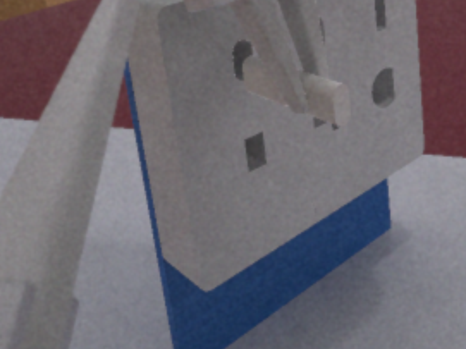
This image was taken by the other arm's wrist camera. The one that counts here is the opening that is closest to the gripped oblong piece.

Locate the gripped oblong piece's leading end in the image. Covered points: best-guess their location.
(251, 74)
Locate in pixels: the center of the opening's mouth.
(243, 60)
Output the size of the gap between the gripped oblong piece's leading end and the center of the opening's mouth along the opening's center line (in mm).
10
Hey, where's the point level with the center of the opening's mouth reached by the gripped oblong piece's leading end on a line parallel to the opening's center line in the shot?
(231, 67)
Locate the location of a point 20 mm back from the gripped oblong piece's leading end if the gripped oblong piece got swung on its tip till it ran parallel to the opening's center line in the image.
(295, 89)
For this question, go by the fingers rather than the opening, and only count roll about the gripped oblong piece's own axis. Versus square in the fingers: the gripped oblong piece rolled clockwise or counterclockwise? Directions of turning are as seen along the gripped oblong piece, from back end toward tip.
clockwise
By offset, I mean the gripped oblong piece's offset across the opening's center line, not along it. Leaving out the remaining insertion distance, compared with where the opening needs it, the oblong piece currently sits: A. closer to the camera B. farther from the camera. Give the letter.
A
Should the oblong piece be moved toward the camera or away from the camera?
away from the camera
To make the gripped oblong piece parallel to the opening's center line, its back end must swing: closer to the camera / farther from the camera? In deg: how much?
0.1 deg closer
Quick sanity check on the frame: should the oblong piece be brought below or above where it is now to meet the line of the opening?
Above
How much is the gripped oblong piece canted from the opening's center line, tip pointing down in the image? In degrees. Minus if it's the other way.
+0.1
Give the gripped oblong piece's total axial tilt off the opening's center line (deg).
0.2
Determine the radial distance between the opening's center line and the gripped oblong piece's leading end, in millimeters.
5
